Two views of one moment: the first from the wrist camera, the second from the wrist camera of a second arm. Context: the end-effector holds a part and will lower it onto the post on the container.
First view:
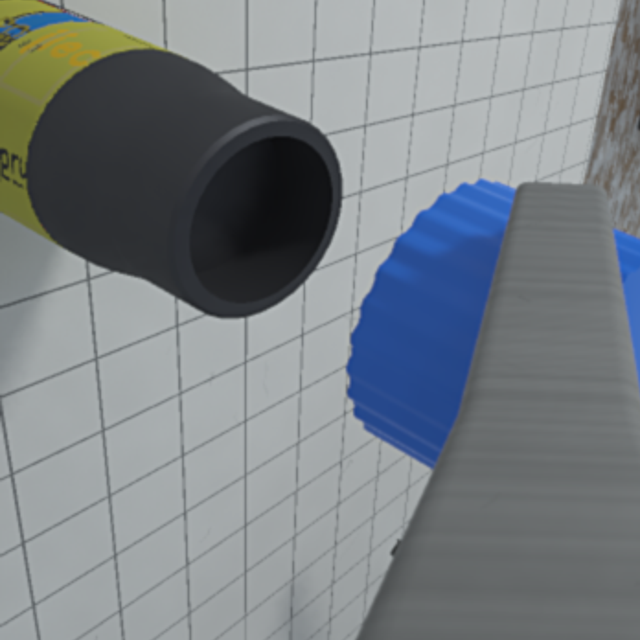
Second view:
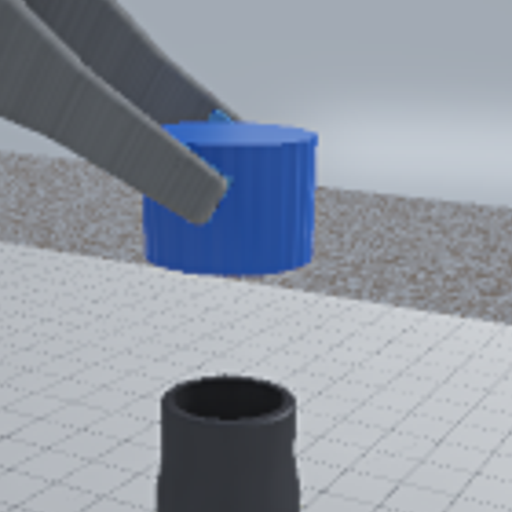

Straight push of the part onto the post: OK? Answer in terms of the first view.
Yes. It's lined up and straight, so slide it straight on.
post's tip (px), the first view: (267, 221)
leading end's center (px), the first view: (446, 310)
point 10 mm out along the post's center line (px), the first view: (306, 240)
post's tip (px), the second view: (228, 398)
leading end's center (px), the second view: (228, 255)
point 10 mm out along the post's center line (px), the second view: (228, 365)
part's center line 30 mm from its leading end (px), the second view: (229, 139)
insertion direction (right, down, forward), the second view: [-0.02, 0.90, 0.44]
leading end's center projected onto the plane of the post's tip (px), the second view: (227, 398)
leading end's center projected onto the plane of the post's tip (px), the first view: (266, 222)
